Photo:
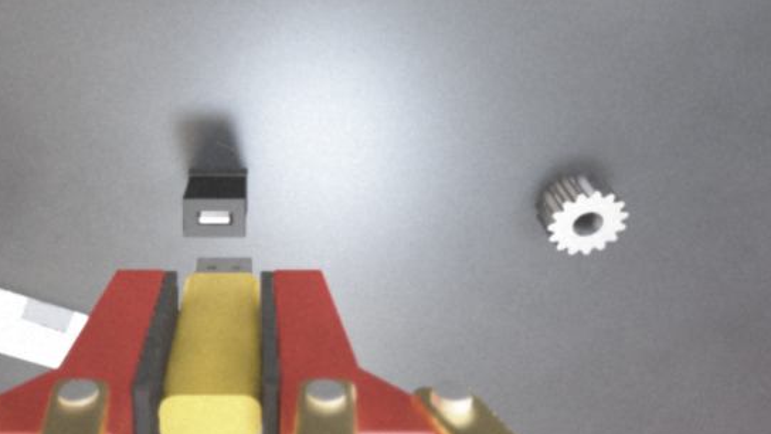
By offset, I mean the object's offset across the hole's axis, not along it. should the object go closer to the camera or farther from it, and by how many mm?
farther from the camera, 18.4 mm
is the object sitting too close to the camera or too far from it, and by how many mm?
too close to the camera, 18.4 mm
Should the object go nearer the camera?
No
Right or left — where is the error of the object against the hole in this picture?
Right
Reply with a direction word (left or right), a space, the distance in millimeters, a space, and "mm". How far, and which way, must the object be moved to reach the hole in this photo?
left 4.6 mm
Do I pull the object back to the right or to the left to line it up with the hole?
left
